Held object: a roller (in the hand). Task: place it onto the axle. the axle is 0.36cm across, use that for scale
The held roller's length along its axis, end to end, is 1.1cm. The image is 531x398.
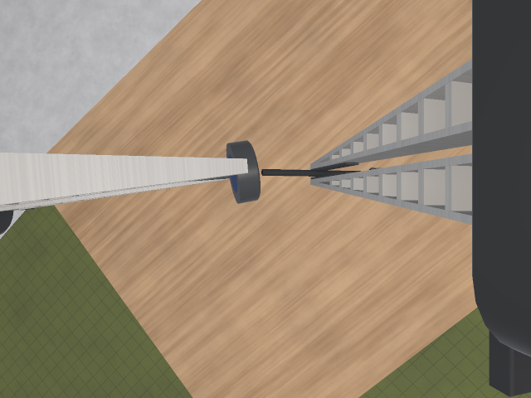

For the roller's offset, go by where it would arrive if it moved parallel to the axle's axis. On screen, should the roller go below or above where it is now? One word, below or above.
below
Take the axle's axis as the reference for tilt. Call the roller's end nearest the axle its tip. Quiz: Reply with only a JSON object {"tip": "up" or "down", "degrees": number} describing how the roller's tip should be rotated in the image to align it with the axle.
{"tip": "down", "degrees": 10.5}
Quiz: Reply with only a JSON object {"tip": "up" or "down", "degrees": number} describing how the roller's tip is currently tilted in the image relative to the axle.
{"tip": "up", "degrees": 10.5}
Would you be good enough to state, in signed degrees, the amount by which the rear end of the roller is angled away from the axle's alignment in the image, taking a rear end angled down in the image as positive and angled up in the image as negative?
+10.5°
